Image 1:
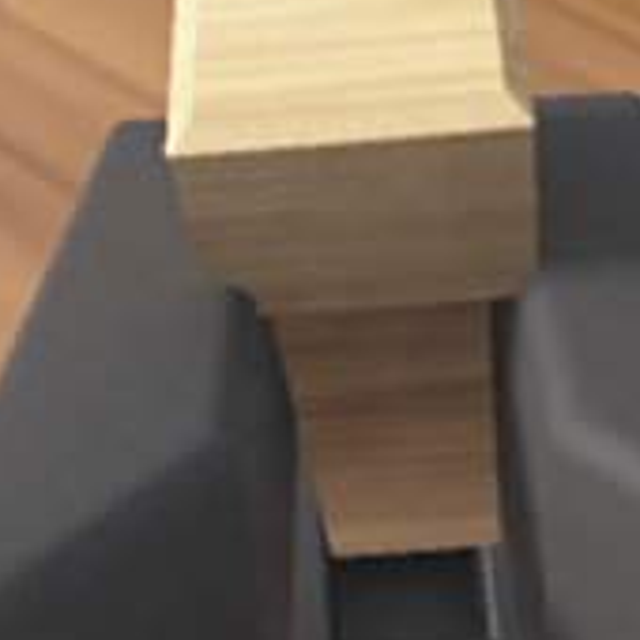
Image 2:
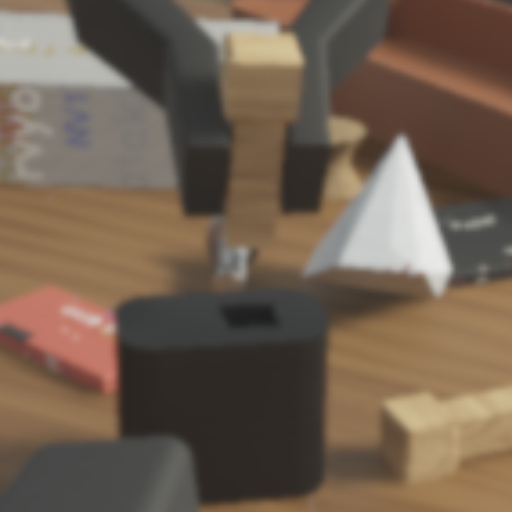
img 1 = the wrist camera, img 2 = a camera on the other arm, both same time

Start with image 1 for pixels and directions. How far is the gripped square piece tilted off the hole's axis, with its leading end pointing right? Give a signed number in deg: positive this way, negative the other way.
3
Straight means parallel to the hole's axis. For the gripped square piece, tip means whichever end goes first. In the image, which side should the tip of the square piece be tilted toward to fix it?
Left
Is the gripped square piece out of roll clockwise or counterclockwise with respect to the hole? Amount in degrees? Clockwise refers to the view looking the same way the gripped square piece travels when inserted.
2° clockwise
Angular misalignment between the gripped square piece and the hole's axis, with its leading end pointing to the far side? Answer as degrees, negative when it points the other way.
-6
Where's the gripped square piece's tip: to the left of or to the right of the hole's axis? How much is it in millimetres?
0.5 mm right
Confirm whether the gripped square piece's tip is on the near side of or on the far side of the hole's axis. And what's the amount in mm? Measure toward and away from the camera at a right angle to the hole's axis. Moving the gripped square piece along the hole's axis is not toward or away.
0.2 mm to the far side
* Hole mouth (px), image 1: (406, 570)
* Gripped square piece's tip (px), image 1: (411, 477)
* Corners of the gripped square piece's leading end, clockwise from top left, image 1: (329, 414), (486, 401), (498, 543), (332, 555)
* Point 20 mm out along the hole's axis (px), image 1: (401, 464)
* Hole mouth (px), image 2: (249, 314)
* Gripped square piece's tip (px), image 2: (247, 237)
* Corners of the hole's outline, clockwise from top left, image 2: (220, 304), (271, 301), (279, 324), (226, 327)
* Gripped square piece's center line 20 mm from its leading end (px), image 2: (254, 146)
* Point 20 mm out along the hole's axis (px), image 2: (250, 224)
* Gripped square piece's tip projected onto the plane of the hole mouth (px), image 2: (247, 314)
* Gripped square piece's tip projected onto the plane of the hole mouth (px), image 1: (414, 567)
